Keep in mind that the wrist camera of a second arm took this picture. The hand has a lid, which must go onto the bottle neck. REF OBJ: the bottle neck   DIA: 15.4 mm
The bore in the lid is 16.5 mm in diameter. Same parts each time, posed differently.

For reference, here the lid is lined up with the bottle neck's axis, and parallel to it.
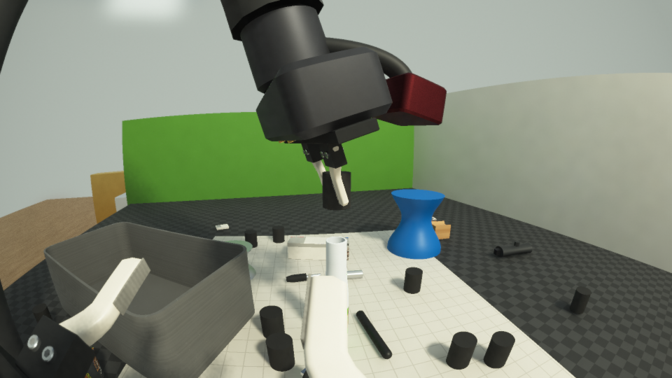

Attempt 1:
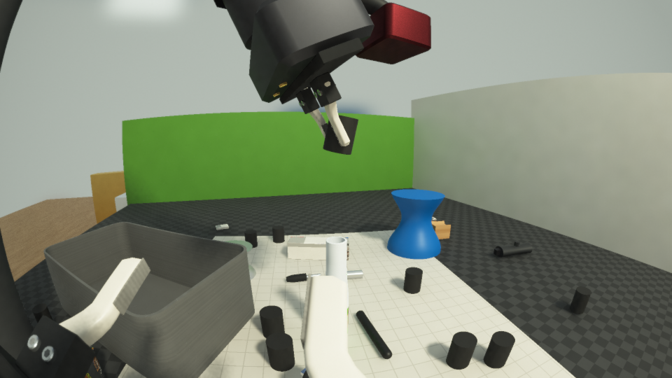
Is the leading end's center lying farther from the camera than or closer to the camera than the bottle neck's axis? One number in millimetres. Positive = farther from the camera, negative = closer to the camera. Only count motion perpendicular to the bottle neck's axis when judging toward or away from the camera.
+0.4
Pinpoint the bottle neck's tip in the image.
[336, 239]

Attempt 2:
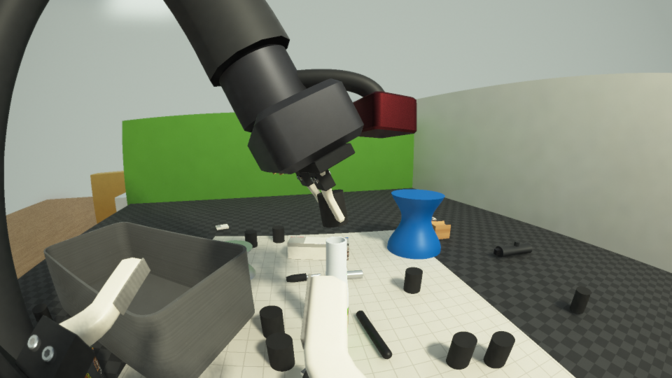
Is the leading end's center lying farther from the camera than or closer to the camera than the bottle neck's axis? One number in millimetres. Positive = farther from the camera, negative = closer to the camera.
+11.2
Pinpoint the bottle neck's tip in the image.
[336, 239]

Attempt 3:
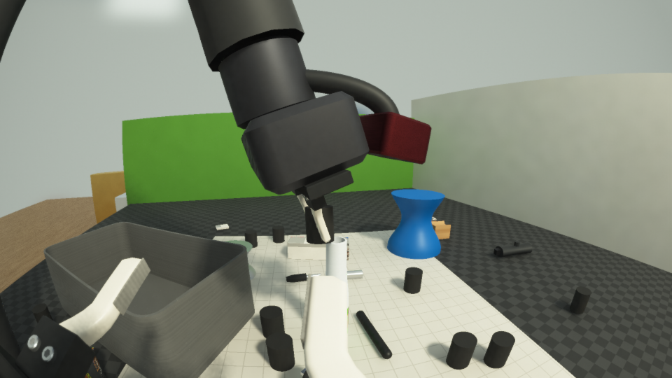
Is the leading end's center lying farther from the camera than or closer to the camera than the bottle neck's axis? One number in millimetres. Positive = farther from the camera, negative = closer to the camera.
-5.4
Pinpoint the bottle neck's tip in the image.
[336, 239]
